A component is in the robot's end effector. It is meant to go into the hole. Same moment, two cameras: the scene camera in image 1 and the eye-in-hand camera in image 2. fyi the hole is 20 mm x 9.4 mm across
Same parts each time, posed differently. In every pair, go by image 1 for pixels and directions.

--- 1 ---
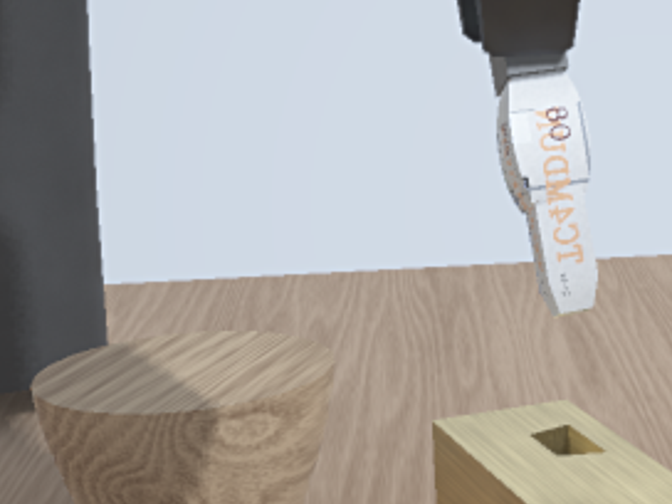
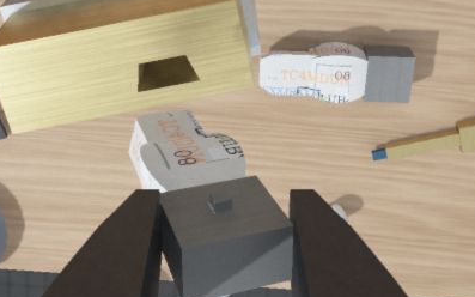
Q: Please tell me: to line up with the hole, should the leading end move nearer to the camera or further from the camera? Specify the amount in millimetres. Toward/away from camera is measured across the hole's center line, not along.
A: 0.7 mm nearer
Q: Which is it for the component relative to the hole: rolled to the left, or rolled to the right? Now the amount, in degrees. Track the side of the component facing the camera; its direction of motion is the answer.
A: 12 deg left
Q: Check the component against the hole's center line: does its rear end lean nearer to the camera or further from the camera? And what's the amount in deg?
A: 17 deg further

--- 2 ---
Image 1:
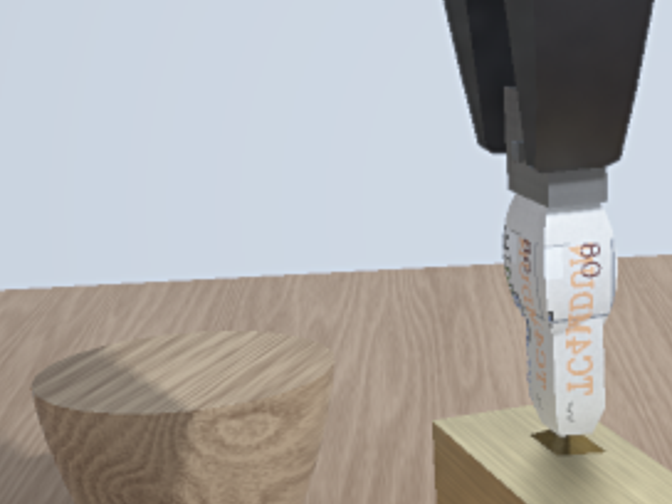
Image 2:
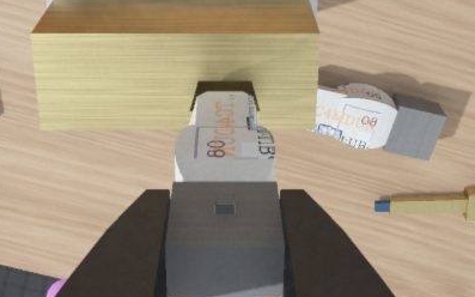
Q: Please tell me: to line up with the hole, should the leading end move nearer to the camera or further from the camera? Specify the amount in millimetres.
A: 0.0 mm
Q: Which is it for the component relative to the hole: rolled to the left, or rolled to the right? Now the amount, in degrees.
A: 0 deg
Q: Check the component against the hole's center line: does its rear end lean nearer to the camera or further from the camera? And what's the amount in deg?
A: 0 deg
